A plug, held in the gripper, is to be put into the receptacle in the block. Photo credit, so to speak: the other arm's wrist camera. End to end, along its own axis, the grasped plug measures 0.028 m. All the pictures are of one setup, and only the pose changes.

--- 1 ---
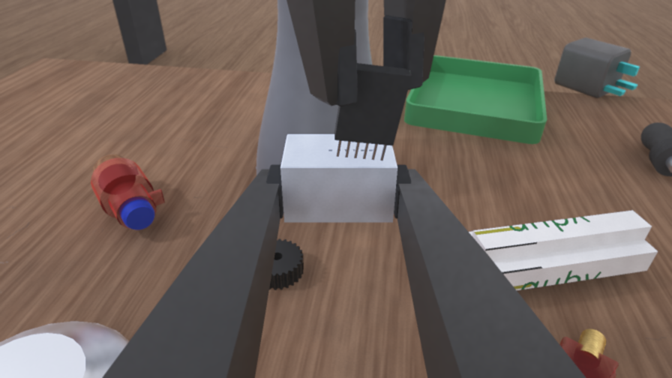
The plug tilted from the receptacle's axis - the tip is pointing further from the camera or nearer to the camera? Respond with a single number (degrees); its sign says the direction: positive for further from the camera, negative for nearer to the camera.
8
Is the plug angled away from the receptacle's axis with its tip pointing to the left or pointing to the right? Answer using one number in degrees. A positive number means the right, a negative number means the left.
-8
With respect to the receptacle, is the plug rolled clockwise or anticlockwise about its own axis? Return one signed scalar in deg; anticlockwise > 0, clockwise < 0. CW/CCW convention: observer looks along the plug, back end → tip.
2
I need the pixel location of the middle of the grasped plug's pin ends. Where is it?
[359, 157]
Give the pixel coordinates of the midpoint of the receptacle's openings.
[350, 150]
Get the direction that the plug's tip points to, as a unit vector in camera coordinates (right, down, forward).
[-0.13, 0.76, 0.64]

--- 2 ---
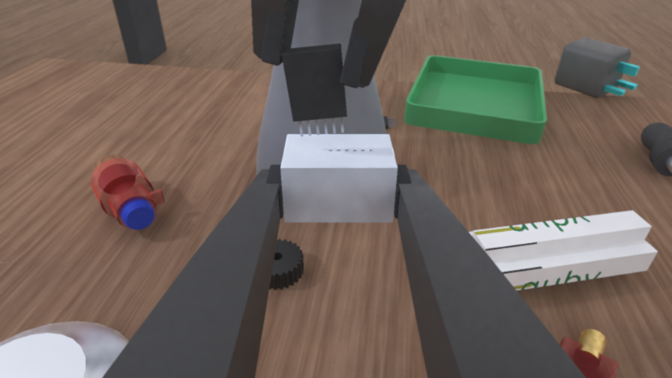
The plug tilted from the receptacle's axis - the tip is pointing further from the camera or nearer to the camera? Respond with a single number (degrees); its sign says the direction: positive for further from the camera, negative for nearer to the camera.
8
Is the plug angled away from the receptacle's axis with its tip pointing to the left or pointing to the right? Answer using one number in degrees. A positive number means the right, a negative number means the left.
5
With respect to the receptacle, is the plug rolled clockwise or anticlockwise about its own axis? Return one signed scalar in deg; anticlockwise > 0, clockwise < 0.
1
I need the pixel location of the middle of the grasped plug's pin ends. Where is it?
[322, 133]
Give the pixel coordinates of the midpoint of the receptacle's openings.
[350, 150]
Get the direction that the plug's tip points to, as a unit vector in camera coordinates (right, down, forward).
[0.09, 0.77, 0.63]

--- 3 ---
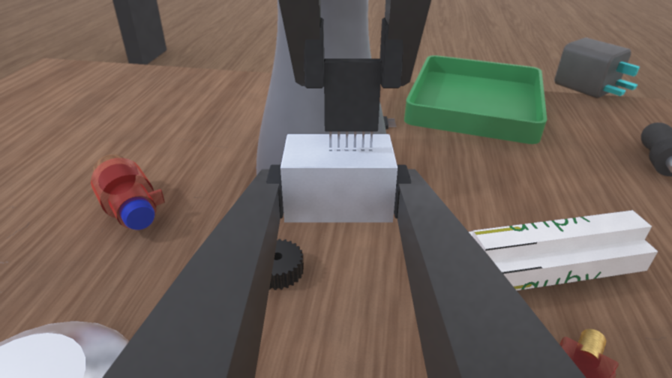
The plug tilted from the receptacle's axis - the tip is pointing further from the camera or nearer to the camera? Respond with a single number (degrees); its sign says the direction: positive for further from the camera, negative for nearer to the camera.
0
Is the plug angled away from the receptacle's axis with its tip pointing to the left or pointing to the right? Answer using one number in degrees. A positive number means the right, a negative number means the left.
0
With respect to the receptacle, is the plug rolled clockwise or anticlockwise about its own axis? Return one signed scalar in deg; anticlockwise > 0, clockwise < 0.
0
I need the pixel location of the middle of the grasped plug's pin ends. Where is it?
[350, 147]
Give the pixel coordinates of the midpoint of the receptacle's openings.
[350, 150]
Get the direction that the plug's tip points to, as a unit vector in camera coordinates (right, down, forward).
[0.00, 0.85, 0.53]

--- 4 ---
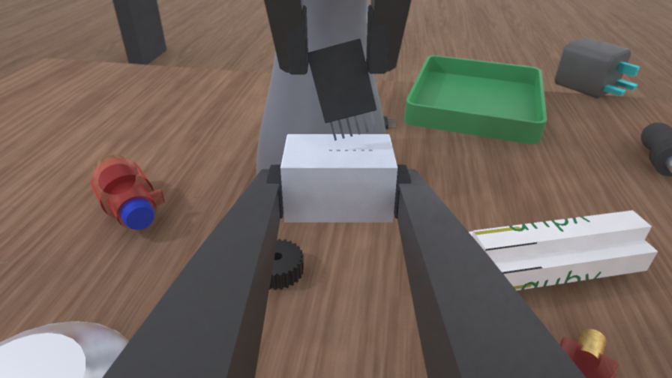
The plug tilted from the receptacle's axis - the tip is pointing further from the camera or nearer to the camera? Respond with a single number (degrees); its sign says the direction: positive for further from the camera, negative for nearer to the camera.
-14
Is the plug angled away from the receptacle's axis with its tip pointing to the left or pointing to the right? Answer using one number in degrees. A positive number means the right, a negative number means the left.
15
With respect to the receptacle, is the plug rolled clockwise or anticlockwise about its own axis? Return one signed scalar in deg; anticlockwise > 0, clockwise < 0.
1
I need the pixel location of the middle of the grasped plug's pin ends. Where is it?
[355, 135]
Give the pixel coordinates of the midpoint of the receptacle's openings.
[350, 150]
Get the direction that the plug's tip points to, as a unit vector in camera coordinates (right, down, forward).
[0.25, 0.93, 0.28]

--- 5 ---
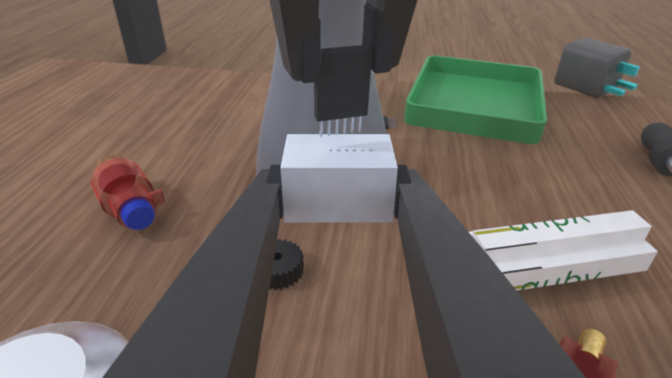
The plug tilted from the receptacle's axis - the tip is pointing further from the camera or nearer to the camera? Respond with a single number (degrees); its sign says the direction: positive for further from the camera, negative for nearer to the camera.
5
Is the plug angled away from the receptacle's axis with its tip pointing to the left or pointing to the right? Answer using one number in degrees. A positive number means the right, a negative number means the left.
-1
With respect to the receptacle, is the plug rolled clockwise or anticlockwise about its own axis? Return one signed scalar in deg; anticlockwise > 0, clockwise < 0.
17
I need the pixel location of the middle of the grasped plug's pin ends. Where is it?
[340, 133]
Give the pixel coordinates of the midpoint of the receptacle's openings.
[350, 150]
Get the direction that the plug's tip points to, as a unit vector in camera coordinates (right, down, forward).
[-0.02, 0.80, 0.61]

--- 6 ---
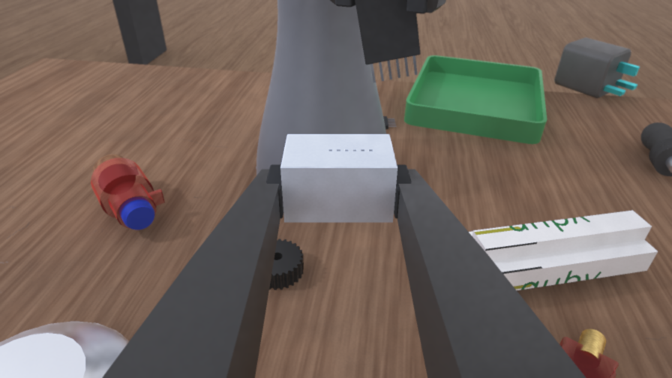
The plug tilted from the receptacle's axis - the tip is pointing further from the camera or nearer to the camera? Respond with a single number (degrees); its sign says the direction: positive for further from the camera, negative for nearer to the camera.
0
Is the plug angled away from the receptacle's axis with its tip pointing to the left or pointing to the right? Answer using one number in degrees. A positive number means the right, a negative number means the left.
11
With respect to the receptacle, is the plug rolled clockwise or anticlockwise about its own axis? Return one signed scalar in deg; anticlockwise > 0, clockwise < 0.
-2
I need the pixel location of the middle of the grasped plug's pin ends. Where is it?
[395, 78]
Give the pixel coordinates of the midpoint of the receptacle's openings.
[350, 150]
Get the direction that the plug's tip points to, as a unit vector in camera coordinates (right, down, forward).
[0.20, 0.84, 0.50]

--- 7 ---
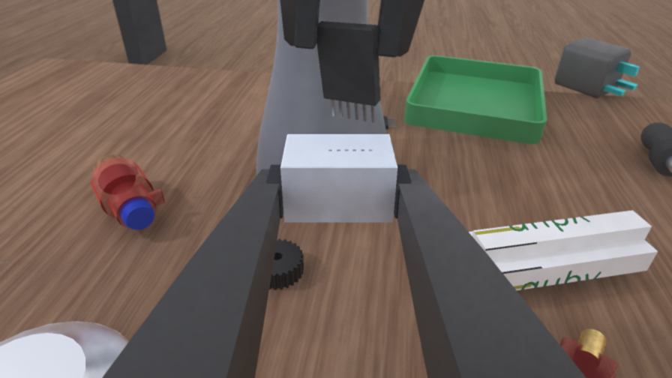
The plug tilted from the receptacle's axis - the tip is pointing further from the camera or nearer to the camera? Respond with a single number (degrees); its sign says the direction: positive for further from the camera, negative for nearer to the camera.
7
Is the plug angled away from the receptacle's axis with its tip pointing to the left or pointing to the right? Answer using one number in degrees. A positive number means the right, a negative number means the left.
5
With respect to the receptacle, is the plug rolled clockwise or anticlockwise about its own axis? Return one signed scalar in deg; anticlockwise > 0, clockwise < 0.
-27
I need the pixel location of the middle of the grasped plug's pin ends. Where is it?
[353, 118]
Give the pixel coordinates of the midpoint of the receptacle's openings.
[350, 150]
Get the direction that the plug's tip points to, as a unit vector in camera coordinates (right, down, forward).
[0.10, 0.77, 0.63]

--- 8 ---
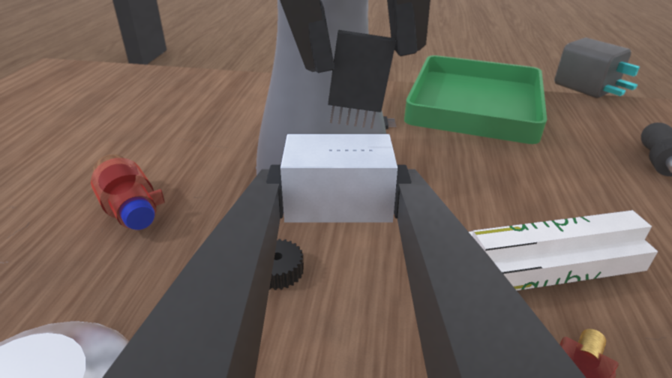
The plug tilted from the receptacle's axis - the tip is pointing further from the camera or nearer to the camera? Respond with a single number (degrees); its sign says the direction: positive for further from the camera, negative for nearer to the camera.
0
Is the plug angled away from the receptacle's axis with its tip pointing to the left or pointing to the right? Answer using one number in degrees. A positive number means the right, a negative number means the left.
-8
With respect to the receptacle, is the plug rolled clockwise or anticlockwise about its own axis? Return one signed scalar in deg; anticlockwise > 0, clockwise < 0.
-1
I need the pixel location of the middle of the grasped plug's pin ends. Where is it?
[351, 125]
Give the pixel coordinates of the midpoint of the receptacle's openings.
[350, 150]
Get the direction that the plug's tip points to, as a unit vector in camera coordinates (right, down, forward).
[-0.14, 0.84, 0.53]
